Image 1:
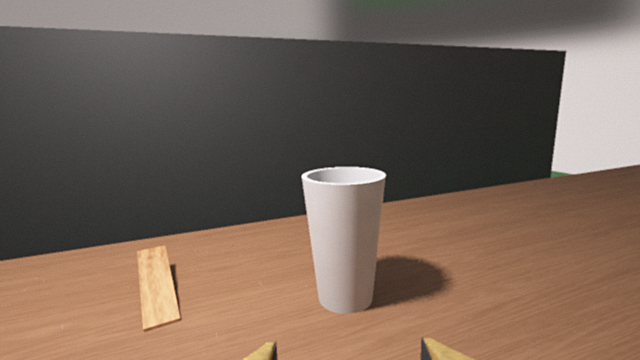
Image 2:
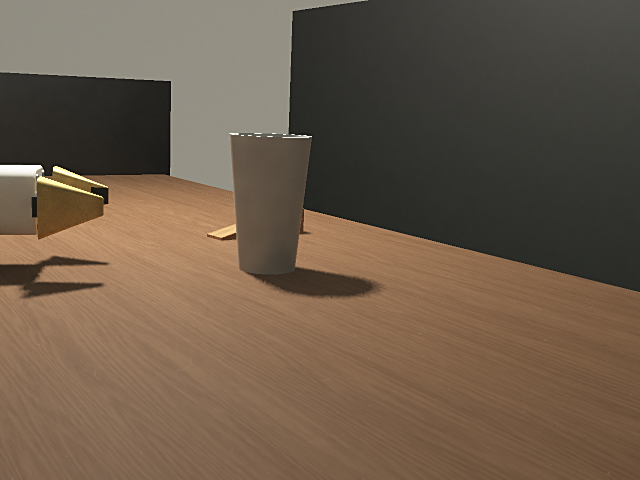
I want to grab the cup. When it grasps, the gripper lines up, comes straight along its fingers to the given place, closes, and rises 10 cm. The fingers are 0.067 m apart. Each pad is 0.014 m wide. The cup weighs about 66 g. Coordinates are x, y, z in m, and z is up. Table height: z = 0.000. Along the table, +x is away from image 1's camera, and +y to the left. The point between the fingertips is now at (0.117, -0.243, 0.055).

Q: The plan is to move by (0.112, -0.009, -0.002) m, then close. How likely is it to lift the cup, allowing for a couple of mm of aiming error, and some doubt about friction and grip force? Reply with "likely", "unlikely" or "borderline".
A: unlikely

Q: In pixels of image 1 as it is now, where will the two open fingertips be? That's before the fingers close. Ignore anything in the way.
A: (306, 253) and (390, 250)

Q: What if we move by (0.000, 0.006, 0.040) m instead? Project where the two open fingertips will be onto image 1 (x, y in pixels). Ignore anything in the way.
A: (259, 276) and (411, 271)
